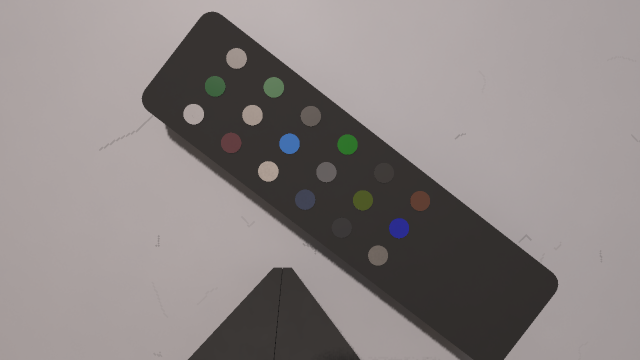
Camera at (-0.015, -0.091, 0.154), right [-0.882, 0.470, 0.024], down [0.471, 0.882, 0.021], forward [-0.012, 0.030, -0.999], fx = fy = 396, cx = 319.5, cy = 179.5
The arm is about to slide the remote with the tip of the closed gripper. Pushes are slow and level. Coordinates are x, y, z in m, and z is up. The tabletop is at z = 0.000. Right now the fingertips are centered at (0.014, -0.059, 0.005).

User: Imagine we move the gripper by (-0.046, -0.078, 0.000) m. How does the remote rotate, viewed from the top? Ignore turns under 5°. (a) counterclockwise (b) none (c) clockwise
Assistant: c

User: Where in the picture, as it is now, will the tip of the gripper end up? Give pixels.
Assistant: (293, 41)

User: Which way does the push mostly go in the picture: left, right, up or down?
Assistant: up
